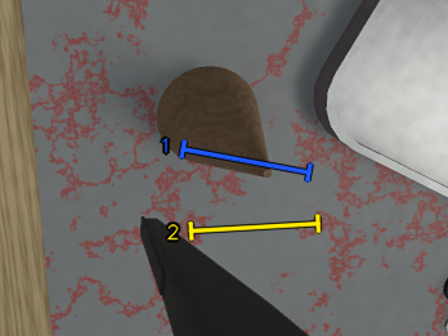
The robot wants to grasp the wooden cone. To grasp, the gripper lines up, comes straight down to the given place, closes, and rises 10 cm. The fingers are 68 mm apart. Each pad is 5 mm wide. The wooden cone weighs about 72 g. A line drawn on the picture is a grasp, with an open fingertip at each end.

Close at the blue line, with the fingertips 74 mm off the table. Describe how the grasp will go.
It's held firmly, and lifts cleanly.
